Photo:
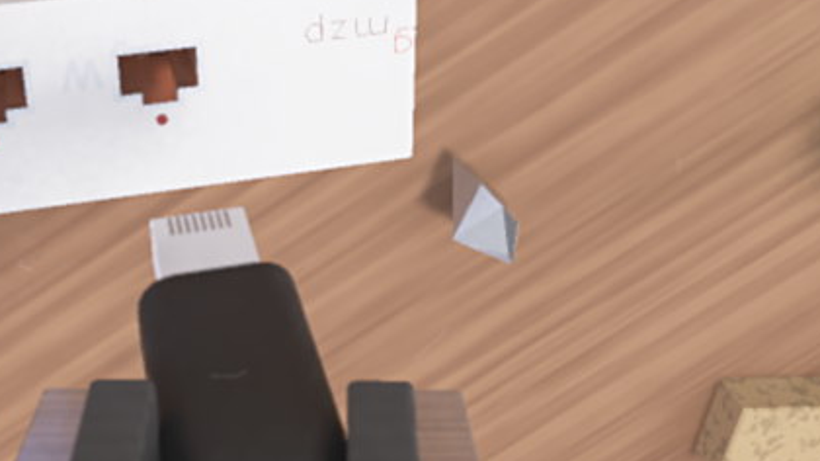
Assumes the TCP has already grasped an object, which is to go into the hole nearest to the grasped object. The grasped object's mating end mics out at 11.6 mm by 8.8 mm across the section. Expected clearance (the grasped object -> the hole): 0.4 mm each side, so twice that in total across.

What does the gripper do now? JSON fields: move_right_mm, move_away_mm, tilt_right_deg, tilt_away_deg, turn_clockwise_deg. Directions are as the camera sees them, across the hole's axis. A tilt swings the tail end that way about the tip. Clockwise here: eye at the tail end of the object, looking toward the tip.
{"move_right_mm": -0.1, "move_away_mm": 0.3, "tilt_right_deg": 0, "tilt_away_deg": 0, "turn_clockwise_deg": 0}
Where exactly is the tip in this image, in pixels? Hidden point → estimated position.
(197, 234)
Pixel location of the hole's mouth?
(158, 71)
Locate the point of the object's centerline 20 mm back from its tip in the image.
(224, 340)
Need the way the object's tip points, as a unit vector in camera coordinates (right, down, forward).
[-0.21, -0.41, 0.89]
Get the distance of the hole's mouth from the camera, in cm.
20.1 cm
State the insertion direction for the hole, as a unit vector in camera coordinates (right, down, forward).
[-0.20, -0.42, 0.88]
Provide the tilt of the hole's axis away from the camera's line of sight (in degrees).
30
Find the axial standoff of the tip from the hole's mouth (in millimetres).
42.3
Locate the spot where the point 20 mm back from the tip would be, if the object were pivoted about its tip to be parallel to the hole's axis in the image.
(223, 341)
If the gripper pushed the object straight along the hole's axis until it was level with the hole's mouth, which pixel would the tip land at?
(158, 69)
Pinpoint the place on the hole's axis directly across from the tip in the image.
(198, 236)
